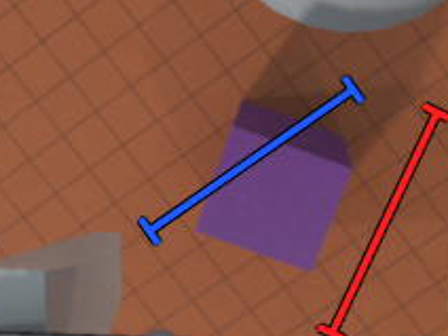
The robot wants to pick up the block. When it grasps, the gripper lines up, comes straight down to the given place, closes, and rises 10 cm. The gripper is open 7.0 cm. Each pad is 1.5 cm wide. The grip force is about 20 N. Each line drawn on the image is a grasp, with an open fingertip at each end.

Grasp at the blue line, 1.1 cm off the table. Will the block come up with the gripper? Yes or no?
Yes
